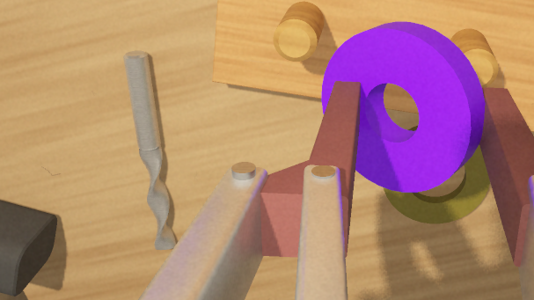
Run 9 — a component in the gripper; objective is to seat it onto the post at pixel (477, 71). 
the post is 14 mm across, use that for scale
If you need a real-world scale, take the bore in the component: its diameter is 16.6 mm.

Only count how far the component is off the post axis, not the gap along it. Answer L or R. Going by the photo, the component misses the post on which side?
L

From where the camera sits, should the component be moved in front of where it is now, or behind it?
behind

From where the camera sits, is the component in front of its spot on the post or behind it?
in front

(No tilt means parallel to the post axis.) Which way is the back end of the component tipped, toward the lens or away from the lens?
Toward the lens

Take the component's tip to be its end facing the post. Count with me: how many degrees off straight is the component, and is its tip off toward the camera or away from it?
10.1 degrees, away from the camera.

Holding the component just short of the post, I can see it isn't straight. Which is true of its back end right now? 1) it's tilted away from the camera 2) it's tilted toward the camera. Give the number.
2

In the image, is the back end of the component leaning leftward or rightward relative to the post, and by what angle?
Leftward, 28.7°

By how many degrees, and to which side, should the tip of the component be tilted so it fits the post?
28.7° to the left

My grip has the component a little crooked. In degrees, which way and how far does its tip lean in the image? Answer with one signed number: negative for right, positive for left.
-28.7°
